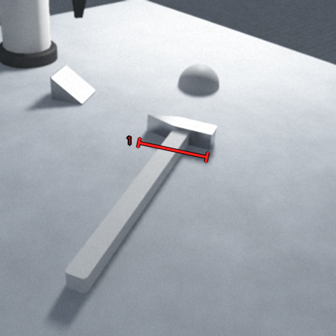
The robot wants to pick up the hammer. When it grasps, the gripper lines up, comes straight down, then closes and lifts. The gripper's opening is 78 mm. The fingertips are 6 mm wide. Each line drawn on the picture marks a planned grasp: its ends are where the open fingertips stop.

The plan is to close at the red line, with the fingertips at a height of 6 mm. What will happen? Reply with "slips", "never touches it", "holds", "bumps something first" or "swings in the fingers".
holds
